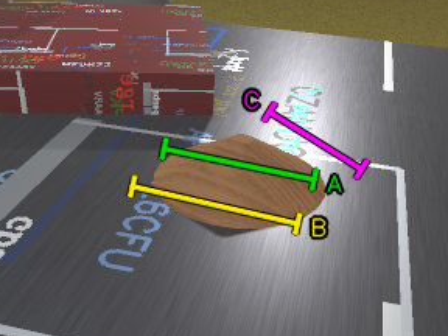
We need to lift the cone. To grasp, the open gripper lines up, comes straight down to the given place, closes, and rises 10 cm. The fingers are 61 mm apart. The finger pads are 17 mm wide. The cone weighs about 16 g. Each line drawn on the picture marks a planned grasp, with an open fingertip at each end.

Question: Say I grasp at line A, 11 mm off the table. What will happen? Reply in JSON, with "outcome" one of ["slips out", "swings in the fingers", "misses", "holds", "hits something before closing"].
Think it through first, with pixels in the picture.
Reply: Open fingertips: [164, 148] and [314, 179]
Way in: clear.
The fingers overlap it by 8 mm from their tips.
They meet a corner or a slope.
That's too steep for friction to hold.
Answer: {"outcome": "slips out"}
